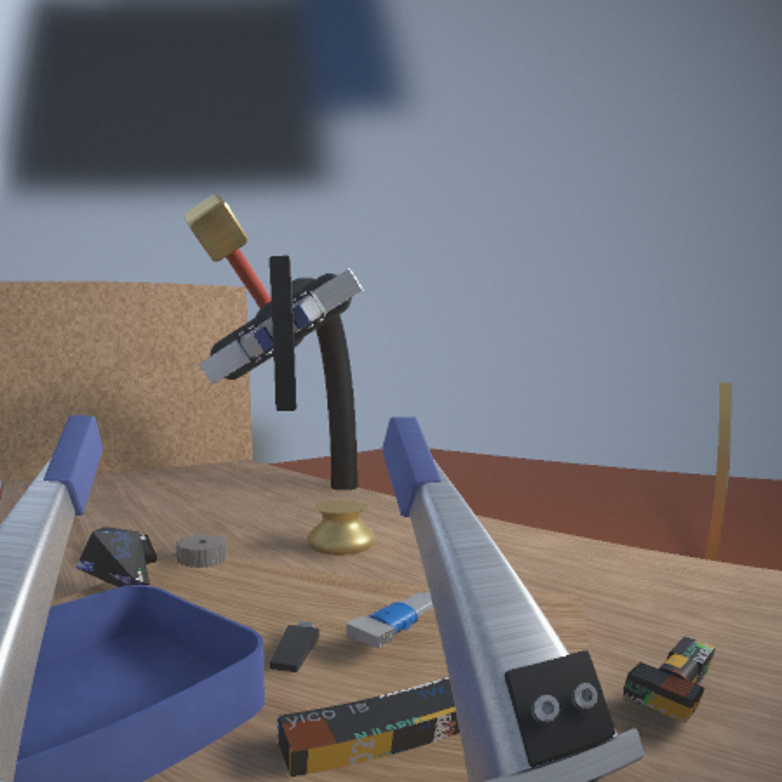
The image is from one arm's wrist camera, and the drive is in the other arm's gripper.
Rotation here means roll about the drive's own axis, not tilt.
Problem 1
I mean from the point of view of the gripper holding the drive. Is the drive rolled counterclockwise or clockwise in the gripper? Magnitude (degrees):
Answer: Counterclockwise, 30 degrees

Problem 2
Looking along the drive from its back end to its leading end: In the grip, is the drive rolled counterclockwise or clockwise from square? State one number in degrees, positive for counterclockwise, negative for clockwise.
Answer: 30

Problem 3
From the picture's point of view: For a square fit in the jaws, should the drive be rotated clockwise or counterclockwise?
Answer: Counterclockwise

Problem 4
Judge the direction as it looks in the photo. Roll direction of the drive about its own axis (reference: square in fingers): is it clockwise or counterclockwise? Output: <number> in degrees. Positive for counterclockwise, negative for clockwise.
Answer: -30
